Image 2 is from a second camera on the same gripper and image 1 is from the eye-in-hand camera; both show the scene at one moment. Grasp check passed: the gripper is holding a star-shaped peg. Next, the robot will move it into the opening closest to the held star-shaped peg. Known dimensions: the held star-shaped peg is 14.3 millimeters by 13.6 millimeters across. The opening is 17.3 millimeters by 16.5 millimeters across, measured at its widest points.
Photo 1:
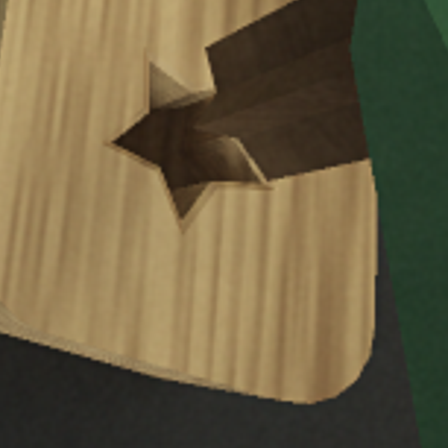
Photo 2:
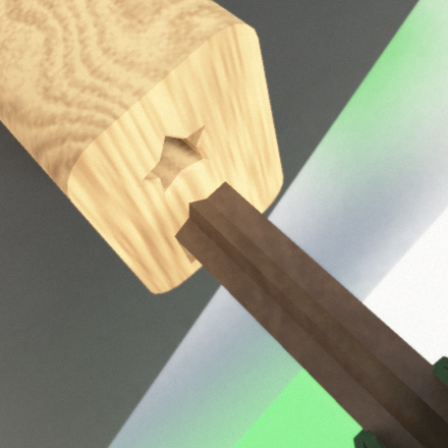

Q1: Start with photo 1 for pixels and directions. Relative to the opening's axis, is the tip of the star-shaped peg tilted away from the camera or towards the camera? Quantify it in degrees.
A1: 0°
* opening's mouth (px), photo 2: (178, 161)
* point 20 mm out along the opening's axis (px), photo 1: (253, 115)
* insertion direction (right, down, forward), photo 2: [-0.55, -0.65, 0.52]
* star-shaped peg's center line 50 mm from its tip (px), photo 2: (421, 419)
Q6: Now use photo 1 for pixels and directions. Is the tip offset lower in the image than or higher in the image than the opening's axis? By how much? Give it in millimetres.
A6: higher, 0.8 mm
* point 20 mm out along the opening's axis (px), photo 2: (248, 226)
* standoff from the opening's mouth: 10.6 mm
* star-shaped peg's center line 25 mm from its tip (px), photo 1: (351, 70)
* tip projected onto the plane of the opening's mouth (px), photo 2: (169, 178)
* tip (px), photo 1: (254, 105)
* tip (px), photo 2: (203, 212)
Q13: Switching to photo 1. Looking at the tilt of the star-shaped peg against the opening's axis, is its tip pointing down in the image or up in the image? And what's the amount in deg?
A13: 0°
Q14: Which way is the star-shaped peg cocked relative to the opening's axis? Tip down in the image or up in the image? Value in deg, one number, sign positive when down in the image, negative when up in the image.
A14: 0
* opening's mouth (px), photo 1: (190, 136)
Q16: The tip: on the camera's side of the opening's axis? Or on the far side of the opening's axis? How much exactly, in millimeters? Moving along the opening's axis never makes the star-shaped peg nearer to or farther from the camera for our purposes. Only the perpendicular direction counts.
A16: far side, 4.3 mm
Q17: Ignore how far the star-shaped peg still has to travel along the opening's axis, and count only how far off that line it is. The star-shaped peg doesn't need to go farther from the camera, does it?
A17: No, it doesn't.
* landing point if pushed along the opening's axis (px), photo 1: (221, 117)
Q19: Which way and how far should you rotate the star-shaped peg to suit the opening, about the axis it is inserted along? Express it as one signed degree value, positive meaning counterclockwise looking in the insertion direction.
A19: -14°
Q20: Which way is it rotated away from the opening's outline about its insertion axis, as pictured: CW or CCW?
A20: CCW
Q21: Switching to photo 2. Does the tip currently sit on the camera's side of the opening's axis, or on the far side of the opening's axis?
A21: far side
